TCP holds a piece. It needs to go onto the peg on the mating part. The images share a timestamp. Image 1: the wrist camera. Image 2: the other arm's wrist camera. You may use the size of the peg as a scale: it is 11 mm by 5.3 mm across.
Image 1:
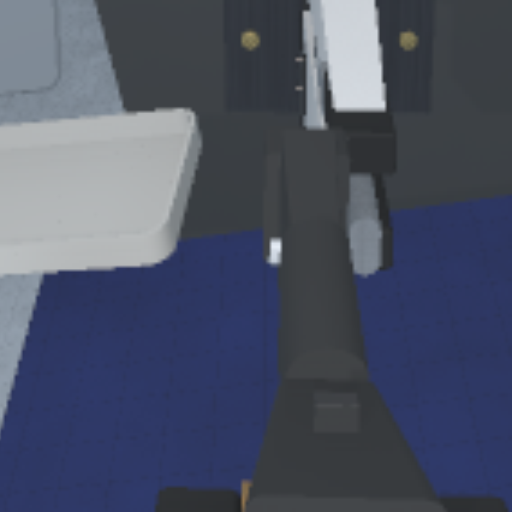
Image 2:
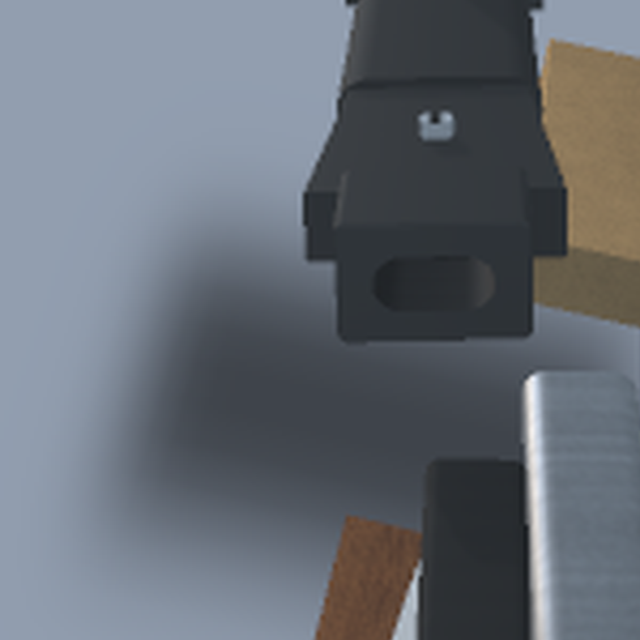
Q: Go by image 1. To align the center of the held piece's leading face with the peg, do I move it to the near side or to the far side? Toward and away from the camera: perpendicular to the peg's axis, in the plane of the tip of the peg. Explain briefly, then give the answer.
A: Image 1: leading end at (303, 179), peg at (365, 246)
Image 2: leading end at (433, 284), peg at (579, 394)
Let g be the gap along the axis, d the offset away from image 1's camera, and s the offset to the right in image 1
s ≈ -9.0 mm
In image 1 it looks -11.5 mm out along the axis: 0.56 g + 0.83 d + 0.03 s = -11.5
In image 2 it looks 10.3 mm out along the axis: 0.66 g - 0.15 d - 0.74 s = 10.3
Solving: g = 2.1 mm, d = -15.0 mm
Answer: Far side
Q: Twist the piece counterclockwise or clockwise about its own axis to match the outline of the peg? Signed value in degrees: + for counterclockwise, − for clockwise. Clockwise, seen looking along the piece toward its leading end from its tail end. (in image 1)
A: 1
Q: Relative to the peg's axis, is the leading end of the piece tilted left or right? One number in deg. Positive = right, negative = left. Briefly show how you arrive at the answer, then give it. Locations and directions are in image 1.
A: Leading end at (303, 179)
50 mm back along its center line: (320, 390)
If it were straight, that would be at (315, 398)
The difference has a component of 6.2 px right
At about 8.47 px/mm, that's 6.2 / 8.47 = 0.7 mm
Its tail end leans asin(0.7 / 50) = 1° that way, so its leading end points left
Answer: -1
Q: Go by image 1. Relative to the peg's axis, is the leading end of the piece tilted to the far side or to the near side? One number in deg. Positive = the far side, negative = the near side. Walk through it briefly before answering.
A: If it were straight, the piece would be seen about 30° from end-on
It's seen about 29° from end-on
Its tail end leans 30 - 29 = 1° to the near side, so its leading end points to the far side
Answer: 1
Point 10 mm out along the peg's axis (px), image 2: (573, 323)
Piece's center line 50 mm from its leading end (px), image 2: (441, 45)
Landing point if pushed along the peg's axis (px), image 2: (432, 299)
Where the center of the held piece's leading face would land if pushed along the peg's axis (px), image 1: (303, 172)
